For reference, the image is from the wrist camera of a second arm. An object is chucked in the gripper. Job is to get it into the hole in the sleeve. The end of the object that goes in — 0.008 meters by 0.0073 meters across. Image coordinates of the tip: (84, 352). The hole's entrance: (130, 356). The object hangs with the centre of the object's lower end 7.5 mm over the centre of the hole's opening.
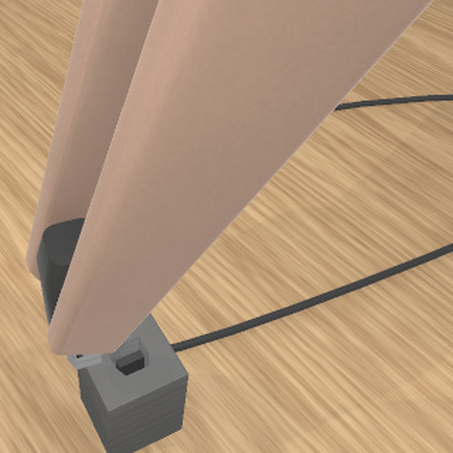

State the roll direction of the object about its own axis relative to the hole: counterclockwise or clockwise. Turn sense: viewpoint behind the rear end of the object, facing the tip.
clockwise
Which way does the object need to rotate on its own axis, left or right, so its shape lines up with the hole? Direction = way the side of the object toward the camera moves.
right
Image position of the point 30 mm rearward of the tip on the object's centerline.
(75, 267)
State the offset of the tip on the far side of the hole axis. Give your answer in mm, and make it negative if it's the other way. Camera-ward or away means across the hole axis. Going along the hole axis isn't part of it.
-2.7
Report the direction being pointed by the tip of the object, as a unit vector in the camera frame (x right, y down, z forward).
[0.01, 0.70, 0.72]
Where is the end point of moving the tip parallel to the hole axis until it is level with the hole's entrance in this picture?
(86, 370)
